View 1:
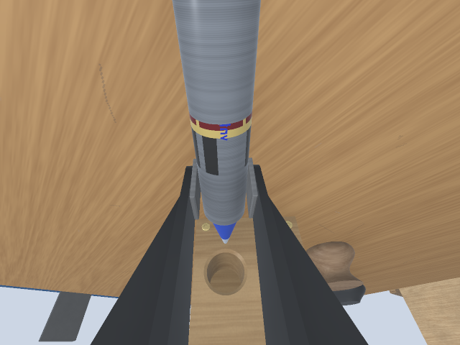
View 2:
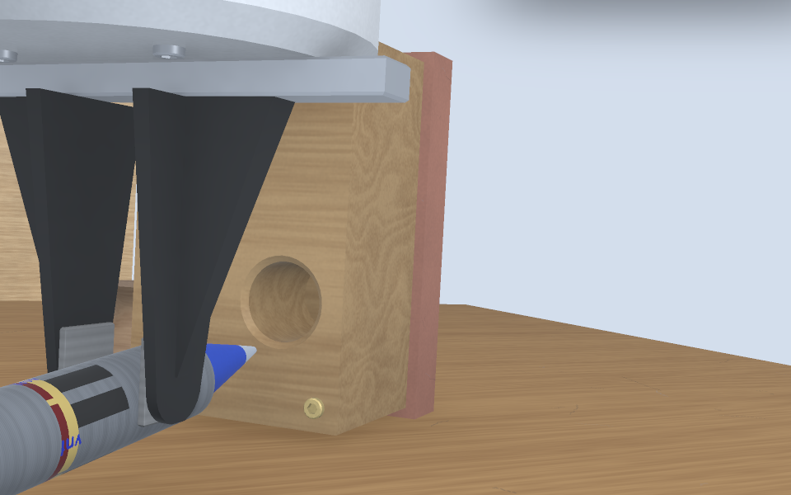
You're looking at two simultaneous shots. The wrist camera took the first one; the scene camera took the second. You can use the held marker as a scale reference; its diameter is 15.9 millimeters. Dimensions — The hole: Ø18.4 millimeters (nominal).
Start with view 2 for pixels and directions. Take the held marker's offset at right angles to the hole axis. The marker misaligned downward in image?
Yes

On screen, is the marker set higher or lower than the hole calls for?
lower

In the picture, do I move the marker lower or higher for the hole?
Move it higher in the picture.

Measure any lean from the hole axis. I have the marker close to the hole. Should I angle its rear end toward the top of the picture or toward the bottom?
Top

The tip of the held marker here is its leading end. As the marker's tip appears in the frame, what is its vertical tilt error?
Tip tilted up

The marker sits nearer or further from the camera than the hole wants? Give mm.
Further, 2.3 mm.
